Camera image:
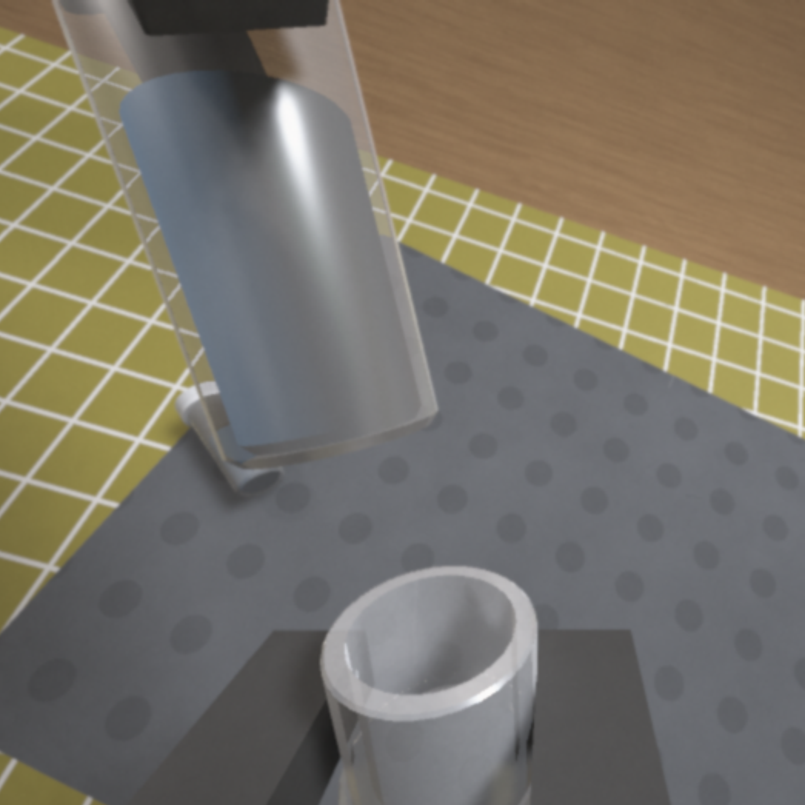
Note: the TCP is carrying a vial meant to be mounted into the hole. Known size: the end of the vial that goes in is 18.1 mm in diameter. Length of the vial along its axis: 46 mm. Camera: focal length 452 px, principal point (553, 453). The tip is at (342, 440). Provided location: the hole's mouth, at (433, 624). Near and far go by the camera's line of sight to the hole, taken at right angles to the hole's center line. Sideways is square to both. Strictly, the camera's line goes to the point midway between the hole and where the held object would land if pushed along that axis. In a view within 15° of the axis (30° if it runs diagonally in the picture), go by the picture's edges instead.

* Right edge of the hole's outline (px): (512, 604)
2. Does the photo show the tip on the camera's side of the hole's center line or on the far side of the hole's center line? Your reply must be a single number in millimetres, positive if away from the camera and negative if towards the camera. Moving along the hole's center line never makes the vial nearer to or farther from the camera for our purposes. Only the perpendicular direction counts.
-1.1
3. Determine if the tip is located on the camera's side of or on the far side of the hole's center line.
Camera's side
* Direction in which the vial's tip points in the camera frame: [0.18, 0.95, 0.24]
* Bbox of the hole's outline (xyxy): [344, 575, 515, 694]
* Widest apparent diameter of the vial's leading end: 197 px
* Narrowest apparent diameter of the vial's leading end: 22 px
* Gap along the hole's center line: 24.3 mm
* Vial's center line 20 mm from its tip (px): (271, 205)
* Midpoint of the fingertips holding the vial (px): (254, 124)
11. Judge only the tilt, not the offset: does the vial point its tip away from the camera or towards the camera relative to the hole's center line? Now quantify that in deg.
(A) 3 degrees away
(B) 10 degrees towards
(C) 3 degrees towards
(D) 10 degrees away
B
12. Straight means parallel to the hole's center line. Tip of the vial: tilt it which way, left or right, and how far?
7° to the left
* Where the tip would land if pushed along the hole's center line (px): (377, 646)
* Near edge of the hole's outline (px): (448, 689)
